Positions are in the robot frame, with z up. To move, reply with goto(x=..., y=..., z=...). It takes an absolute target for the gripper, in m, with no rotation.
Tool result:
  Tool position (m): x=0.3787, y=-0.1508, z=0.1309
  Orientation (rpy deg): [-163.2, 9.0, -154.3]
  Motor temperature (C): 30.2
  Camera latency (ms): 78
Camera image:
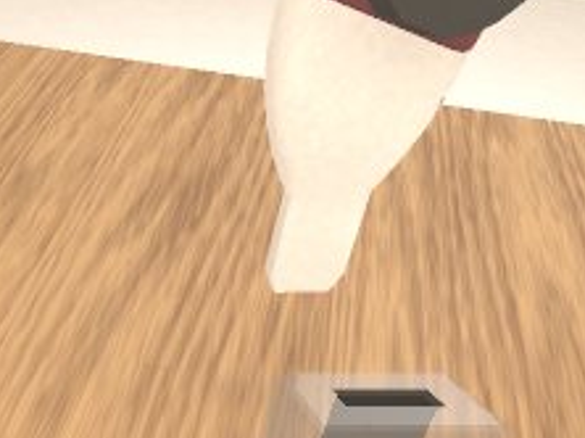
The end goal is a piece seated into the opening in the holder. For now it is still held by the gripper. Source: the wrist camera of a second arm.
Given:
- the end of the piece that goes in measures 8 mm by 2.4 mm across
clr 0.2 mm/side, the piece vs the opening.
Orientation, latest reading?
[-163.2, 9.0, -154.3]
